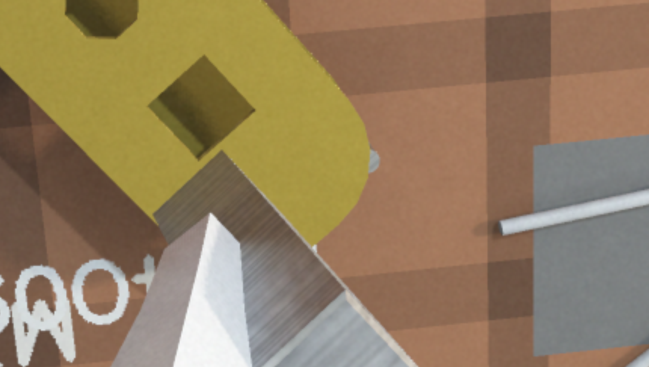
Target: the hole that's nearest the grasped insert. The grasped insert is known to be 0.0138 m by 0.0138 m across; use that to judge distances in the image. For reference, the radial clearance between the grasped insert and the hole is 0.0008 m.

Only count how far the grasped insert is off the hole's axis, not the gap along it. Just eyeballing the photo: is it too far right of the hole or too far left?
It's too far left.
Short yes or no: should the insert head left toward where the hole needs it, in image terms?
No
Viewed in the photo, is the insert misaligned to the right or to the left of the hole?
Left
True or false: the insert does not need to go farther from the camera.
False
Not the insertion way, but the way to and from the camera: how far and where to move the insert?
4 mm farther from the camera
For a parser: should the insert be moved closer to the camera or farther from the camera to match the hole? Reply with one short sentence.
It should be moved farther from the camera.
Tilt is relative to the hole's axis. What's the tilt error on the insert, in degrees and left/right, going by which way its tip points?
6° left
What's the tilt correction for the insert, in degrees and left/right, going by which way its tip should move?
6° right
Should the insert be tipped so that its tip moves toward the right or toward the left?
Its tip should move toward the right.
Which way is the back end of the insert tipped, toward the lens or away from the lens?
Toward the lens
